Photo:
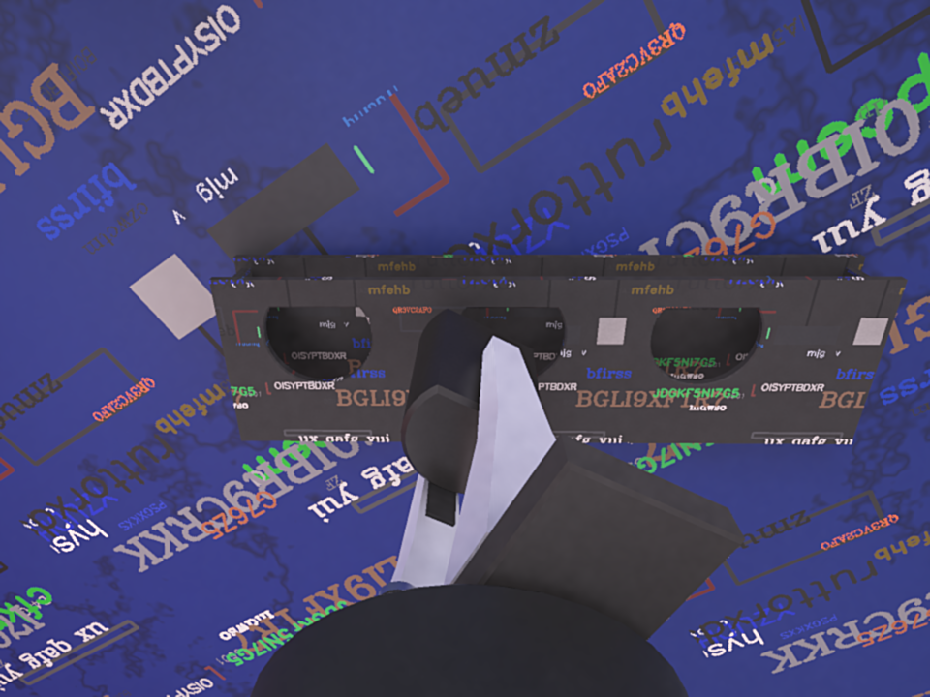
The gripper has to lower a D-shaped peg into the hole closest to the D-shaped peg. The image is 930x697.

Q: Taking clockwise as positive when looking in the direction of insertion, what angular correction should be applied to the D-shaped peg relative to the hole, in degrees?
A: -27°

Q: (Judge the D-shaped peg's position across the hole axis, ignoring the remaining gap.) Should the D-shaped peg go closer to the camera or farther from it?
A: Farther

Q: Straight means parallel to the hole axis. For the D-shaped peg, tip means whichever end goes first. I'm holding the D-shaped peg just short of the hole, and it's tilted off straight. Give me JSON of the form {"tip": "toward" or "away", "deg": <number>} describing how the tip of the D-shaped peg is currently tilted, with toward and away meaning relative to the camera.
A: {"tip": "toward", "deg": 2}

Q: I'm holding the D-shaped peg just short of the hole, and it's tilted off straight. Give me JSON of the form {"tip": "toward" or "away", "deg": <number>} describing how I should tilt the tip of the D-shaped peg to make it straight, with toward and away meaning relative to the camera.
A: {"tip": "away", "deg": 2}

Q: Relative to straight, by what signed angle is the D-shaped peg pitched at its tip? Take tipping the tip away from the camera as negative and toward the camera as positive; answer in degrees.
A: +2°

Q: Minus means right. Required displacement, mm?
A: -10.6 mm

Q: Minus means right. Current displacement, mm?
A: 10.6 mm

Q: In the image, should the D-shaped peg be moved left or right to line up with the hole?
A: Right
